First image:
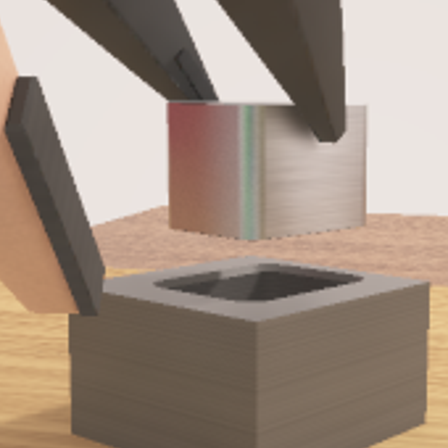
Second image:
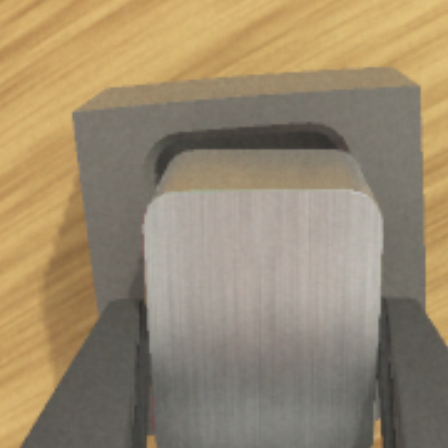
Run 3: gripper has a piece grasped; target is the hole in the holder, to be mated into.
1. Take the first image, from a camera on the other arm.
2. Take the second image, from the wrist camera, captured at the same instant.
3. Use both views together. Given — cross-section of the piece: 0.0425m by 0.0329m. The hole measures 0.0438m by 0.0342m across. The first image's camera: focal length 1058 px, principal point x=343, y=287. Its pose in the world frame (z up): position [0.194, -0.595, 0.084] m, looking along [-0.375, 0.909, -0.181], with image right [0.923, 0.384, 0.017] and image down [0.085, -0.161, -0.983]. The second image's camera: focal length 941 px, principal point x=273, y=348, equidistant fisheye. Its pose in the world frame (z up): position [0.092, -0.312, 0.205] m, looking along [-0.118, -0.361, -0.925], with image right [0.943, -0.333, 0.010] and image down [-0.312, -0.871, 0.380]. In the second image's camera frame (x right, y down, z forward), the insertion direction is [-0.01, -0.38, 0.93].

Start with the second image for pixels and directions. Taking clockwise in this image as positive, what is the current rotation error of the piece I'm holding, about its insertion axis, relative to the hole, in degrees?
+4°

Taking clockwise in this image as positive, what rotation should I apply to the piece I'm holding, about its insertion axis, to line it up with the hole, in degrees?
-4°

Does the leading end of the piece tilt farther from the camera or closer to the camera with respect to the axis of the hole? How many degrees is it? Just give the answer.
0 deg

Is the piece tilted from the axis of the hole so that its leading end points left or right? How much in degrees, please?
0 deg

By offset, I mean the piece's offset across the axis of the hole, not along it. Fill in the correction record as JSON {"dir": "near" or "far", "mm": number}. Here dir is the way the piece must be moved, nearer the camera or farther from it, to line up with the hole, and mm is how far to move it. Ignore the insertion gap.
{"dir": "far", "mm": 1.0}

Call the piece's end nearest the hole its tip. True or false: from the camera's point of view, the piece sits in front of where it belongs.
True
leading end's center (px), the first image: x=268, y=226
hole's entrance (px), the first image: x=260, y=280
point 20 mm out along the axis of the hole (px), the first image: x=261, y=202
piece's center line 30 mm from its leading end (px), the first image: x=268, y=105
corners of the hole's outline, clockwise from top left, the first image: x=150, y=283, x=268, y=263, x=366, y=278, x=251, y=302
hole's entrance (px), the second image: x=253, y=253
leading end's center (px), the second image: x=263, y=270
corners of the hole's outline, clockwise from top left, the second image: x=150, y=145, x=339, y=130, x=350, y=354, x=175, y=366
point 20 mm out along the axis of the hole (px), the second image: x=252, y=287
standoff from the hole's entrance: 14.0 mm
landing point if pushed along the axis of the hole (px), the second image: x=263, y=248
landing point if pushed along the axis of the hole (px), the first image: x=268, y=281

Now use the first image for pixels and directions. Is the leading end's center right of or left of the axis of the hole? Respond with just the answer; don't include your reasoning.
right

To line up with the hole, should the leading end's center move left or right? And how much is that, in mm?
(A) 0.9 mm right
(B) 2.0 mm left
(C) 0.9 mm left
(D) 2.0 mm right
B
